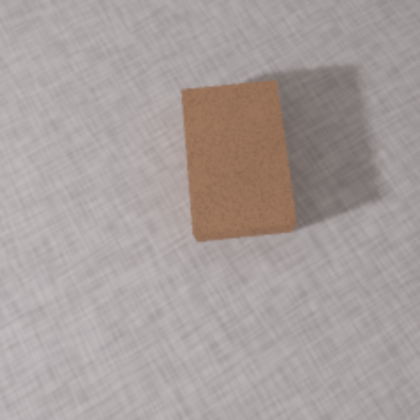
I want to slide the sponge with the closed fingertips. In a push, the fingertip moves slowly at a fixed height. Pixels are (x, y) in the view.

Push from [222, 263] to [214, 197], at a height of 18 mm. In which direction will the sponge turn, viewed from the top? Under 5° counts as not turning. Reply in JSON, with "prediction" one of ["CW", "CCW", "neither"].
{"prediction": "CW"}

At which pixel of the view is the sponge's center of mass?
[236, 161]

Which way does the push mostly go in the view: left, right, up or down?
up
